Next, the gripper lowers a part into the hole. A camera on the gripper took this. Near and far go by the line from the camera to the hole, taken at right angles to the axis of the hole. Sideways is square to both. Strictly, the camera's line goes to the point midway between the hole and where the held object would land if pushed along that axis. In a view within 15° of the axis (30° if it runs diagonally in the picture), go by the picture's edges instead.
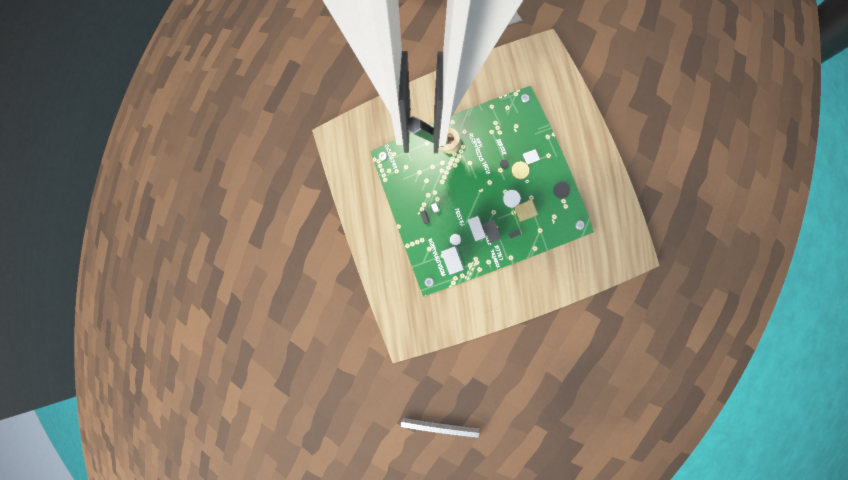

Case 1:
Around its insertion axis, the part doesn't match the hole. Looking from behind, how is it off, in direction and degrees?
Clockwise by 22°
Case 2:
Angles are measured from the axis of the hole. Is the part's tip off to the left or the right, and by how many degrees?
The right, 7°
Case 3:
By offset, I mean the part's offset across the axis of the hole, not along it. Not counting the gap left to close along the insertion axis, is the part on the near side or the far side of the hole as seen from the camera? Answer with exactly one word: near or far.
near
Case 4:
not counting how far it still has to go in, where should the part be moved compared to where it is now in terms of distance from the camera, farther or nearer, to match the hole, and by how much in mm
farther, 3.8 mm
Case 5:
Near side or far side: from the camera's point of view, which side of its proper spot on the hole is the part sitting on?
Near side
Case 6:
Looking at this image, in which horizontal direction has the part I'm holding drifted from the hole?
To the left.
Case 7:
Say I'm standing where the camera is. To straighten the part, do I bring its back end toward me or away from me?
Away
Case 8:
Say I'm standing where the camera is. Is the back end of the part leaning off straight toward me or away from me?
Toward
